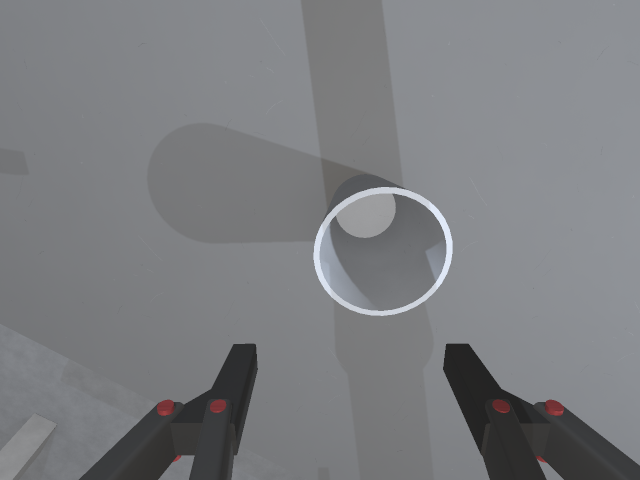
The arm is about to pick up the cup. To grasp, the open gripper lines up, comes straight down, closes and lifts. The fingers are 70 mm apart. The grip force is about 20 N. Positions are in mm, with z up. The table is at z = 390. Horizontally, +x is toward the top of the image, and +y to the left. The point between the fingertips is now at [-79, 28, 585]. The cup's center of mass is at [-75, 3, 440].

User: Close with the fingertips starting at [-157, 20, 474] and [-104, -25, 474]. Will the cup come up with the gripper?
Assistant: No.
